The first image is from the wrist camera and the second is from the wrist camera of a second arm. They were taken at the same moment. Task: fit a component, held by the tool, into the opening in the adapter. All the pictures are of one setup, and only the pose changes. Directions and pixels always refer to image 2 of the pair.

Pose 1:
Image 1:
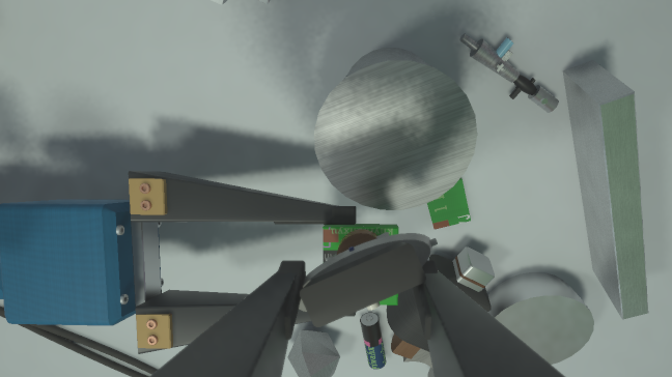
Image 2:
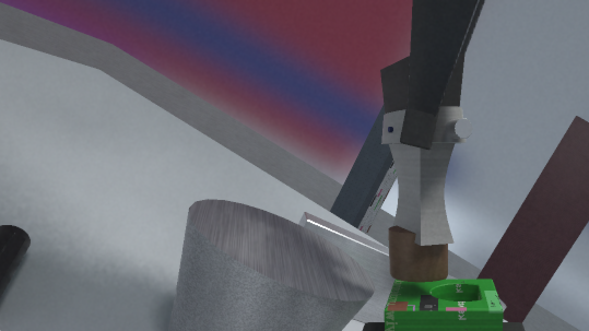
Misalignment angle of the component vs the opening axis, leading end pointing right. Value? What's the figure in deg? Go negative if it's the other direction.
0
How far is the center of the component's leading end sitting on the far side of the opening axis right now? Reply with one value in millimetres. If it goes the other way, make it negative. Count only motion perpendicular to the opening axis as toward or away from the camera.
0.0
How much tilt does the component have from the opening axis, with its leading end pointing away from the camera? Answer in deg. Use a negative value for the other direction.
-1

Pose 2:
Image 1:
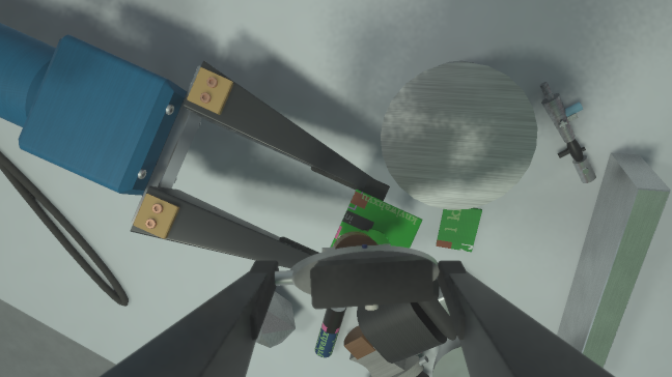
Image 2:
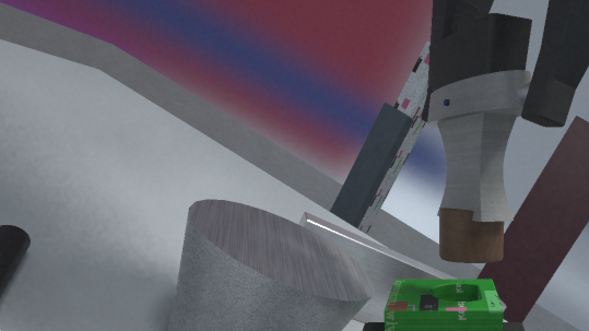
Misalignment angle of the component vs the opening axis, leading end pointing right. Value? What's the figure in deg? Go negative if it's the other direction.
0
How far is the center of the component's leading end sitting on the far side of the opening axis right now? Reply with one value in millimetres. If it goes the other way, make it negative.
-7.1
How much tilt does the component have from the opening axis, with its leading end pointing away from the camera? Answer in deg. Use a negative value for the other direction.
-4

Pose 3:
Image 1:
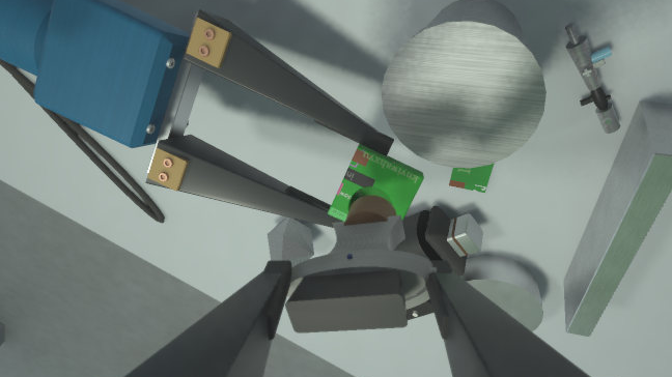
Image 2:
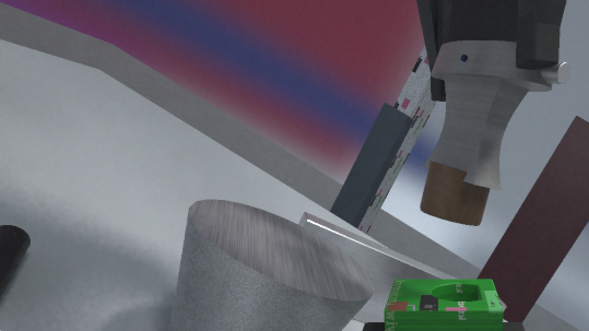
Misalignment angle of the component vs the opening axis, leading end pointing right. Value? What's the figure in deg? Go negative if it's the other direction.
-14
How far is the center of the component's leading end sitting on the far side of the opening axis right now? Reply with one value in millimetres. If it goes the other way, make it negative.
0.7
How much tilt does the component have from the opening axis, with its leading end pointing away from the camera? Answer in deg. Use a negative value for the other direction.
-1

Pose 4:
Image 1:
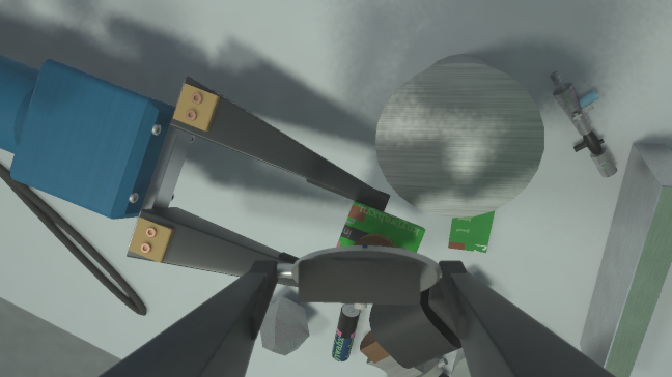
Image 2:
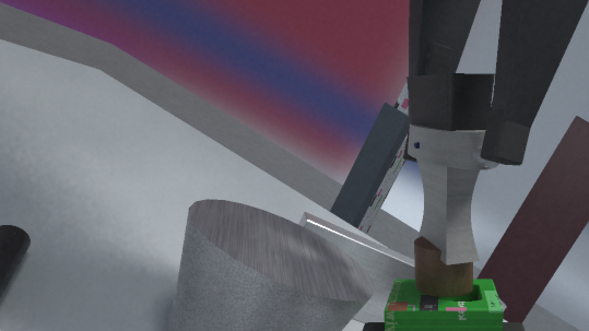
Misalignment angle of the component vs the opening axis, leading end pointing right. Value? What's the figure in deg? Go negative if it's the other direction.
0
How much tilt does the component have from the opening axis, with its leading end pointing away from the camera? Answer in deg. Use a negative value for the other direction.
5

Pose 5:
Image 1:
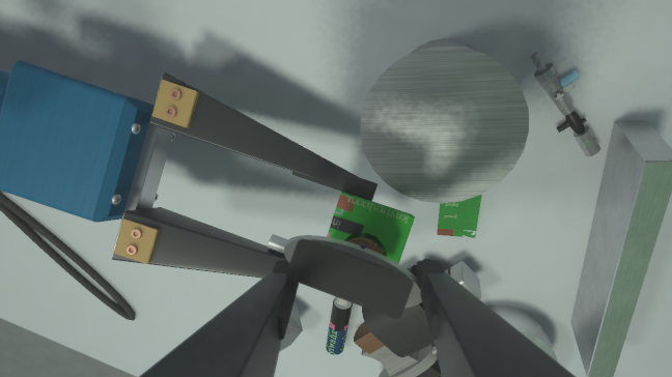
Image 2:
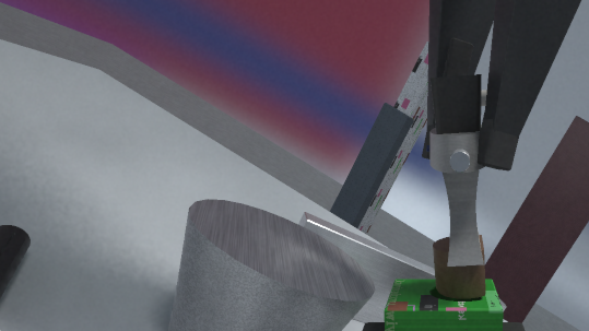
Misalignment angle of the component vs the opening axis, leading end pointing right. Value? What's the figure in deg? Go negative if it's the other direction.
4
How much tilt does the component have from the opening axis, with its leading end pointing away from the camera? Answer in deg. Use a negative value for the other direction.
5
